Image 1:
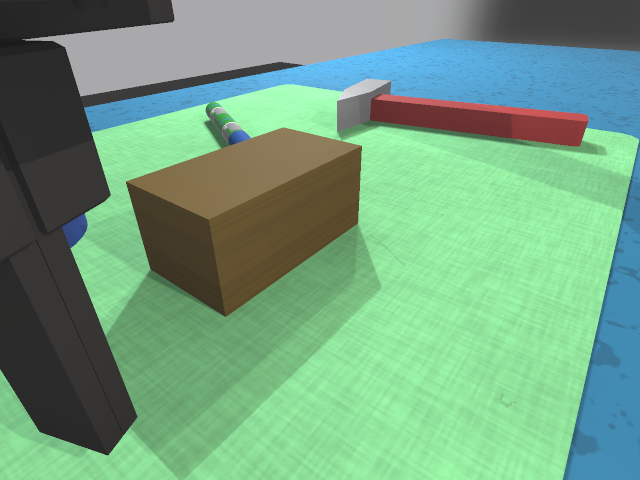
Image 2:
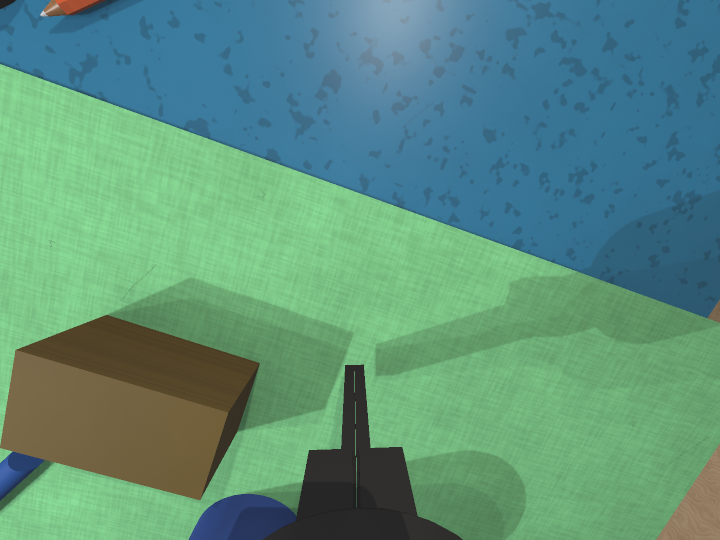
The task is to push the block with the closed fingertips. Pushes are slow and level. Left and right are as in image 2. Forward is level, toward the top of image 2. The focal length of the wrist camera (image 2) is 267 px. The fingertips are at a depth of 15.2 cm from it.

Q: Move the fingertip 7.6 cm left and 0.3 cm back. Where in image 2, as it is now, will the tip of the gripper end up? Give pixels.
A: (219, 388)

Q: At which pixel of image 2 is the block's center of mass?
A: (149, 399)

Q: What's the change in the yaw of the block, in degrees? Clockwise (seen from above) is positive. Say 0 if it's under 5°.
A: 0
